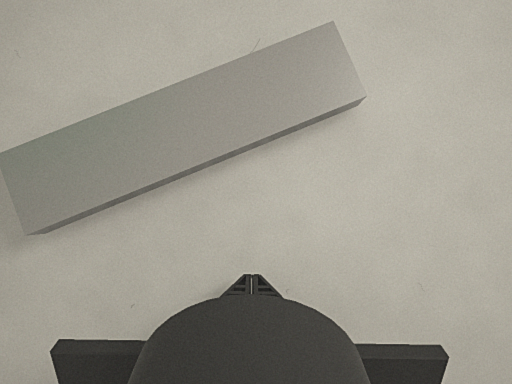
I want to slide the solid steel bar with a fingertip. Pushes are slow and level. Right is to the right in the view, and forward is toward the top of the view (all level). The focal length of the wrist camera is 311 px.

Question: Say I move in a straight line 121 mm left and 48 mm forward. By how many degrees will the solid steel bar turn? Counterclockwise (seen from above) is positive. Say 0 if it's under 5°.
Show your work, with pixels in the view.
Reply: The push goes from [251, 281] to [11, 185].
In the view, it goes mostly left.
The center of mass is at [186, 128].
The push's line passes below the center of mass.
Pushing left, below the center of mass, turns it clockwise.
Answer: -14

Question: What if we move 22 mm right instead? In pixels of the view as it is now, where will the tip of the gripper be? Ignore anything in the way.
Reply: [295, 281]

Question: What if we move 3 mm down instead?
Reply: [251, 280]
